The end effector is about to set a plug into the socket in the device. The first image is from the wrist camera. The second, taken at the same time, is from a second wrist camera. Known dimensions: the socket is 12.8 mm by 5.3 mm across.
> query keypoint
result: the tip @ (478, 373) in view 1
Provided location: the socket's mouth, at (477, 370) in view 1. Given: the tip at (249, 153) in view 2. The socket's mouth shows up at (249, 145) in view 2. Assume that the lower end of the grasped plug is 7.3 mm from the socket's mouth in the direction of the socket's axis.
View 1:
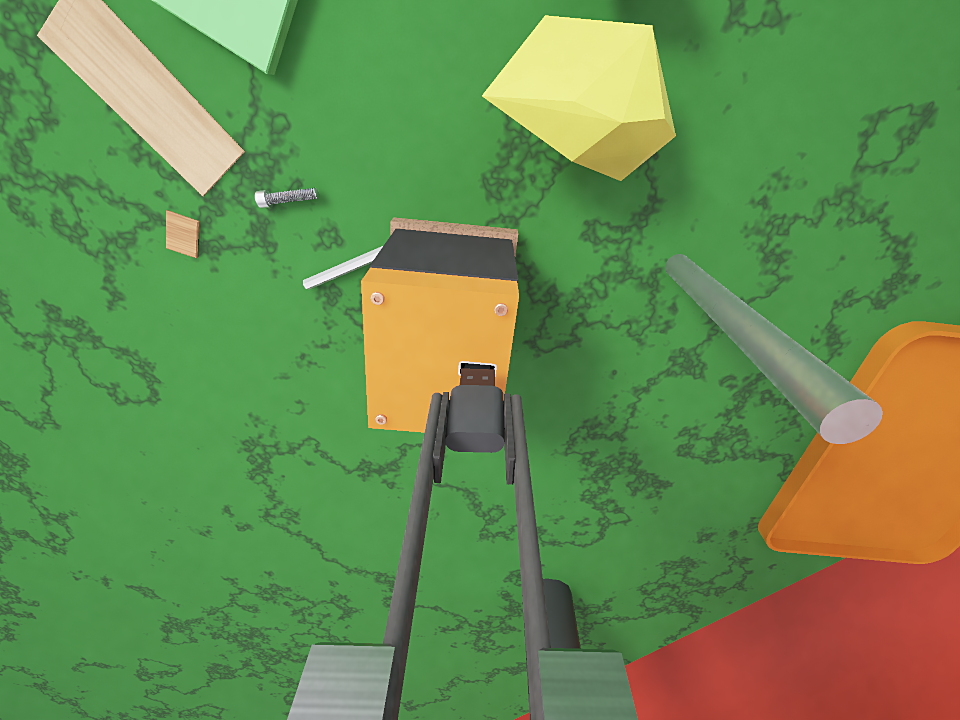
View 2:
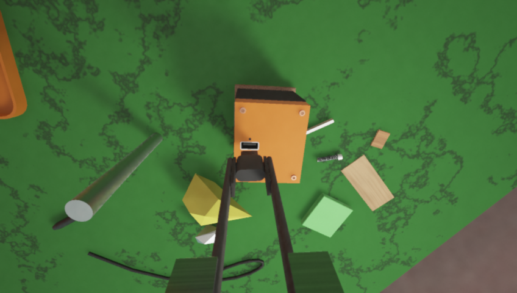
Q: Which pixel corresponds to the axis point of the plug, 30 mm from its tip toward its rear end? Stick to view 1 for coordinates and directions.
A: (475, 430)
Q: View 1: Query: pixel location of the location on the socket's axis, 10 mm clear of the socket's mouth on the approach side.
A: (476, 384)
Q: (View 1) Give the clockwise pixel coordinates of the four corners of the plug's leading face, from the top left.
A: (461, 368), (495, 369), (494, 379), (461, 378)
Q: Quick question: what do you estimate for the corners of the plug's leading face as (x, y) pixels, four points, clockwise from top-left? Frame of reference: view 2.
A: (240, 150), (257, 150), (257, 156), (241, 156)
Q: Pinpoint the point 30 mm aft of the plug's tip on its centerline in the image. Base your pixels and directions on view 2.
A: (250, 171)
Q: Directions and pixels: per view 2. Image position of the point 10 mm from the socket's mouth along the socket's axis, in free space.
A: (249, 151)
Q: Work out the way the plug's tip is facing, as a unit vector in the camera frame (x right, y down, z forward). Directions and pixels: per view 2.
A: [-0.05, -0.34, 0.94]
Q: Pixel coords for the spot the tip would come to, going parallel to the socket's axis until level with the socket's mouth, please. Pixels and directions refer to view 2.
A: (249, 149)
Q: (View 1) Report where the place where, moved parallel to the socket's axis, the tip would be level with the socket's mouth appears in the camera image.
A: (478, 363)
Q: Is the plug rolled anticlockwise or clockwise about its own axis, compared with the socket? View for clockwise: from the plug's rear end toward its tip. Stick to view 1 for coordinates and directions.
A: anticlockwise
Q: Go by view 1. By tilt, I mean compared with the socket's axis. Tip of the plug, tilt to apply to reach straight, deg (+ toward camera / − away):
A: -2°
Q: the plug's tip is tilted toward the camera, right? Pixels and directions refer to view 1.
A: yes
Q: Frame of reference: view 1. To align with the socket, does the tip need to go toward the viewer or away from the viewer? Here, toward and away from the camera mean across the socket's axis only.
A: away
